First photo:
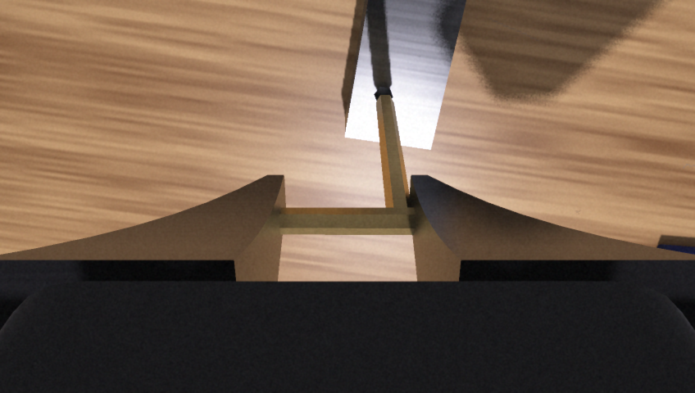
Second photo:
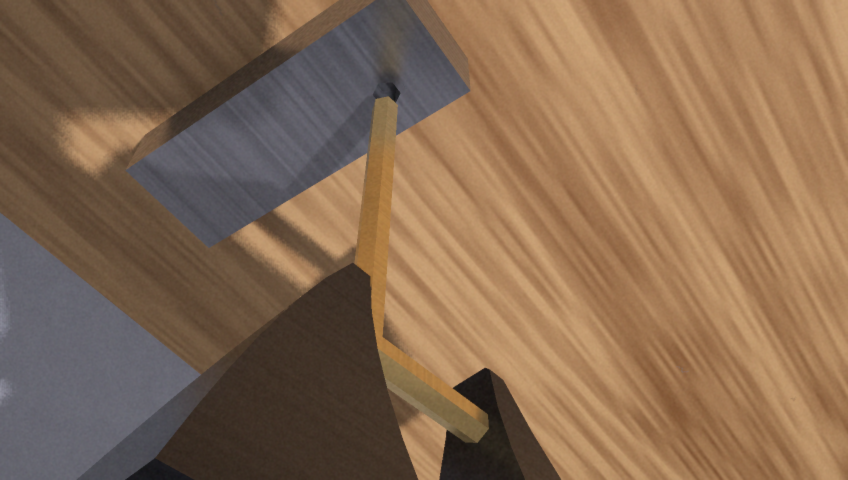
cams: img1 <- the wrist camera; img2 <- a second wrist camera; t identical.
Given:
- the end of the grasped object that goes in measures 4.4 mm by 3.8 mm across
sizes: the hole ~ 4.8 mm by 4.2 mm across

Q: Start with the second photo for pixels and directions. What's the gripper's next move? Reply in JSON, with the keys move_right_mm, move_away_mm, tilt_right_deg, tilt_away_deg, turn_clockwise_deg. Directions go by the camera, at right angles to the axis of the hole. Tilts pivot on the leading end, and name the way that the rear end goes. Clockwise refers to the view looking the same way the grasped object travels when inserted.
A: {"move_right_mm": 0.1, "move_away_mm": 0.0, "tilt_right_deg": 0, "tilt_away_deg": 0, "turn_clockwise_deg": 9}
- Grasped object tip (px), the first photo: (384, 102)
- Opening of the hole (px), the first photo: (383, 95)
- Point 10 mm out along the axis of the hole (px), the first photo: (385, 110)
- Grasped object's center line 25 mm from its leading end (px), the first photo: (390, 145)
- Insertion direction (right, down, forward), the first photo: [0.00, -0.48, 0.88]
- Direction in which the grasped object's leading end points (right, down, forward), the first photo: [0.00, -0.47, 0.88]
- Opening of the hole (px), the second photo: (386, 94)
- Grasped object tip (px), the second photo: (385, 106)
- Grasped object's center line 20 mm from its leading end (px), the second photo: (378, 173)
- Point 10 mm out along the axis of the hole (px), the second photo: (384, 123)
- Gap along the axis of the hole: 4.7 mm
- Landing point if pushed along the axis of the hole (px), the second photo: (386, 93)
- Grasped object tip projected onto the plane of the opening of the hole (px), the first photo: (383, 95)
